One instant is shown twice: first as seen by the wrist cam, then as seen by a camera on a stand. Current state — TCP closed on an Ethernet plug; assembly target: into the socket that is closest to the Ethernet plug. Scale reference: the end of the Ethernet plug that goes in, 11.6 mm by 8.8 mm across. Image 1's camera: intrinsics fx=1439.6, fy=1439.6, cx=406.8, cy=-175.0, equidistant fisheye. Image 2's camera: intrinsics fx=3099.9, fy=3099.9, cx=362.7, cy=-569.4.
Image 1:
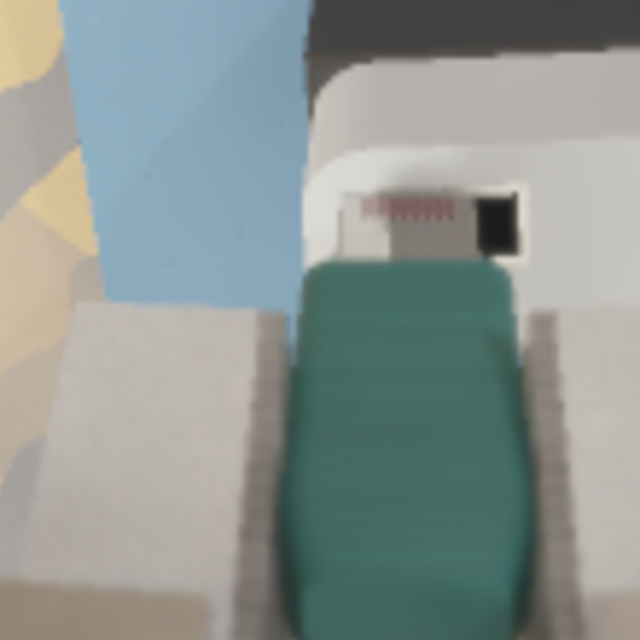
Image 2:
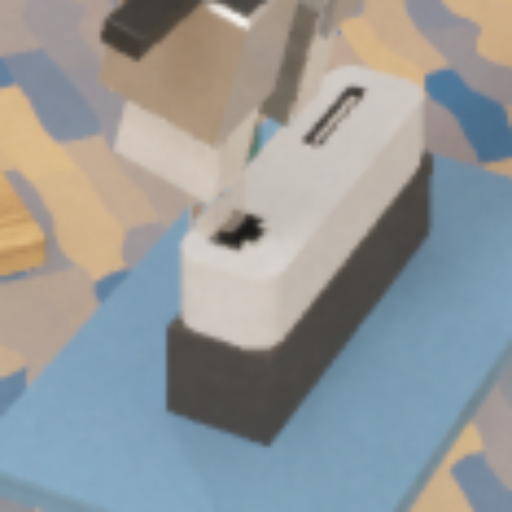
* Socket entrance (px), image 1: x=453, y=228
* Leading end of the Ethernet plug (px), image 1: x=407, y=226
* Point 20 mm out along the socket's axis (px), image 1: x=460, y=361
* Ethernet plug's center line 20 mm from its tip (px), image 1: x=407, y=366
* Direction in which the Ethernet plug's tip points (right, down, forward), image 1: [0.00, -0.29, 0.96]
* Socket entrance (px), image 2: x=237, y=229
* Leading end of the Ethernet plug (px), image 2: x=215, y=219
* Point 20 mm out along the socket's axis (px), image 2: x=238, y=150
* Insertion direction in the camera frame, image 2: [-0.03, 0.93, 0.37]
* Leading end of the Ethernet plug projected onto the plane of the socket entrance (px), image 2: x=215, y=236
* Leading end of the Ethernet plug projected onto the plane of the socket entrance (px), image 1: x=407, y=201

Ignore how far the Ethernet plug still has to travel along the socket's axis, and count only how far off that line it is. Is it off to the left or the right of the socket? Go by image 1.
left

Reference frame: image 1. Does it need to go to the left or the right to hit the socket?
right

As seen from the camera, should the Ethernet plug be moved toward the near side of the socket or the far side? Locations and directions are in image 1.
far

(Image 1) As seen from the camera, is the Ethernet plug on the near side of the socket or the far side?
near

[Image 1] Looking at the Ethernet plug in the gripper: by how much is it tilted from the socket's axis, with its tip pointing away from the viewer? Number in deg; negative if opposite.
0.0
